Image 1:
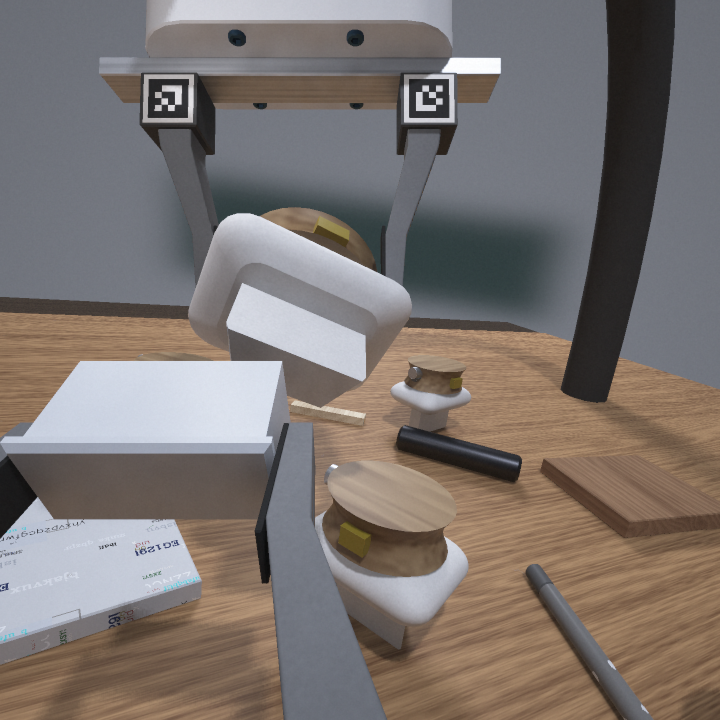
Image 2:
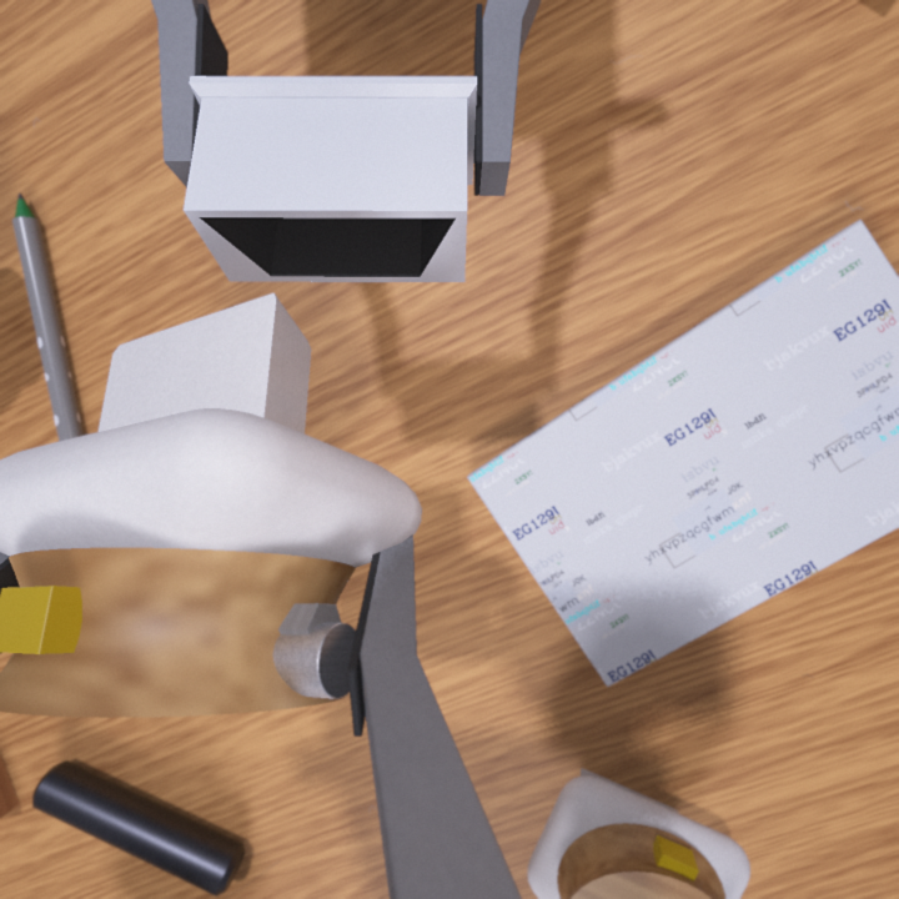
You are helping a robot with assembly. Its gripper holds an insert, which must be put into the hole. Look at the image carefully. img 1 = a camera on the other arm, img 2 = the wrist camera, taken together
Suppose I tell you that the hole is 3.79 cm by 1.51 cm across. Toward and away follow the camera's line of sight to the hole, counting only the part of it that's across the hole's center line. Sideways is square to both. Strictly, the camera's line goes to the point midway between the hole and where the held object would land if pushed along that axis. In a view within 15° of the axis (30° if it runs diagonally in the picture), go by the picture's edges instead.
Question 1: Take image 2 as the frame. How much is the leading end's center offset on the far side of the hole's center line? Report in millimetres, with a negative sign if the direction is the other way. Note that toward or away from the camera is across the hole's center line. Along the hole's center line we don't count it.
+11.3
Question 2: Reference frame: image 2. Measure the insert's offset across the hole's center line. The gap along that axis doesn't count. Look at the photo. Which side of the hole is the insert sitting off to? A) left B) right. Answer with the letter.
A
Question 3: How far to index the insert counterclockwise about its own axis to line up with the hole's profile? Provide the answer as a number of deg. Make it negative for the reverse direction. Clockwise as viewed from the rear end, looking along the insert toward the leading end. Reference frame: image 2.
-28
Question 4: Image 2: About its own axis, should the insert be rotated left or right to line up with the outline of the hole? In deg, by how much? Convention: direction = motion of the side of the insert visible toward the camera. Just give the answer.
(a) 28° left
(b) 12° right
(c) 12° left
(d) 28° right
d
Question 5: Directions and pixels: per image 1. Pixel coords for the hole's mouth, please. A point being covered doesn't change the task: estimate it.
(191, 394)
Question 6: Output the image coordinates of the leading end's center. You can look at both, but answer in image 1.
(287, 374)
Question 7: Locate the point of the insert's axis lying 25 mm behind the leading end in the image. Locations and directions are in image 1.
(298, 318)
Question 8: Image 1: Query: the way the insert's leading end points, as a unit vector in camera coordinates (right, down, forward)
[0.00, 0.63, -0.78]
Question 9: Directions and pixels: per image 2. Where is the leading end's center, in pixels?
(224, 339)
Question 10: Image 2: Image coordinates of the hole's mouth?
(337, 249)
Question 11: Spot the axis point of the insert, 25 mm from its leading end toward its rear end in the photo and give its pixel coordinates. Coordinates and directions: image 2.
(204, 489)
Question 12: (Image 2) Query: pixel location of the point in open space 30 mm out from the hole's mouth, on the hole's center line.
(324, 427)
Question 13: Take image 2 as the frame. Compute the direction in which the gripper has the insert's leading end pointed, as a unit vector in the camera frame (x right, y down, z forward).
[0.01, -0.96, 0.28]
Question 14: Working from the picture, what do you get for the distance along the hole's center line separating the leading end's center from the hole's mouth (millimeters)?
13.0 mm
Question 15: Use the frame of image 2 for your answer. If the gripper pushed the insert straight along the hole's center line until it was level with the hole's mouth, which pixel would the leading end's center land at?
(233, 269)
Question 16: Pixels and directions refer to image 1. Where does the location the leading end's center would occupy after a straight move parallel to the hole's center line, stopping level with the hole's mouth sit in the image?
(280, 412)
